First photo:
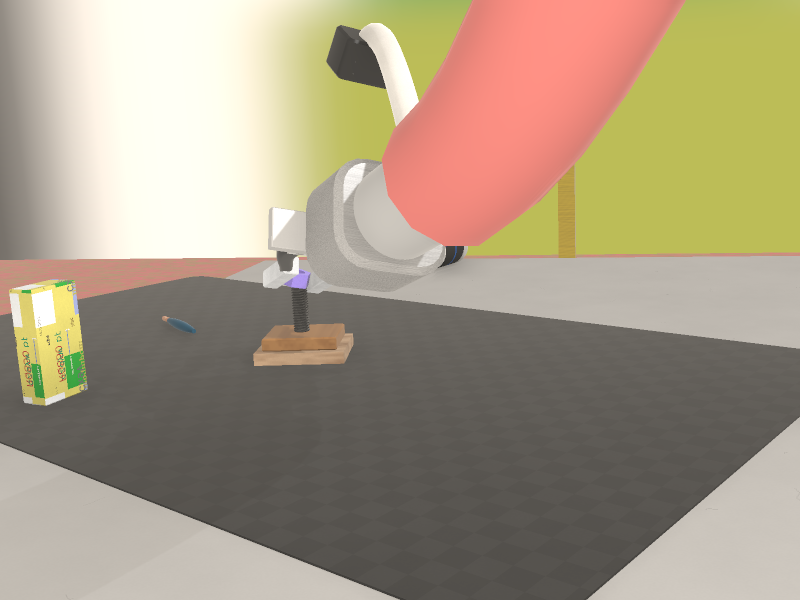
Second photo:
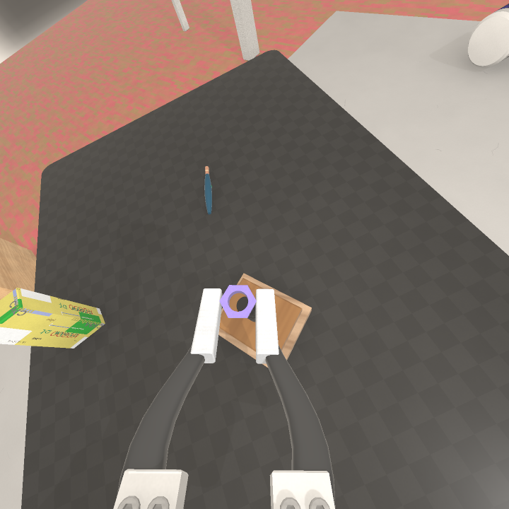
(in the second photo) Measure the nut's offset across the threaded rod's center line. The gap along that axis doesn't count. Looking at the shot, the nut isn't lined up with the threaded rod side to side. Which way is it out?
Left
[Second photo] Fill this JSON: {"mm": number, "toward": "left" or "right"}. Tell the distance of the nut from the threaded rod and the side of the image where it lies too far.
{"mm": 2.7, "toward": "left"}
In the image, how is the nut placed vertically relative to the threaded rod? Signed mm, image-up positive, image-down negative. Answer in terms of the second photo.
+0.9 mm
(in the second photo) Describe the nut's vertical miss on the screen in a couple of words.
Too far up
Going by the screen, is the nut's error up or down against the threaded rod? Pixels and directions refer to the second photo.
The error is up on the screen.
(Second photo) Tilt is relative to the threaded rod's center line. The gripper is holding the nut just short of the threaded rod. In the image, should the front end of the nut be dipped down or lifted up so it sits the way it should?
down
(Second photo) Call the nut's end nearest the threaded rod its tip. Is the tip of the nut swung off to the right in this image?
No.
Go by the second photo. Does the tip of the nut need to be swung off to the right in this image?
Yes.
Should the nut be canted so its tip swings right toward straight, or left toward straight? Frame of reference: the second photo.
Right
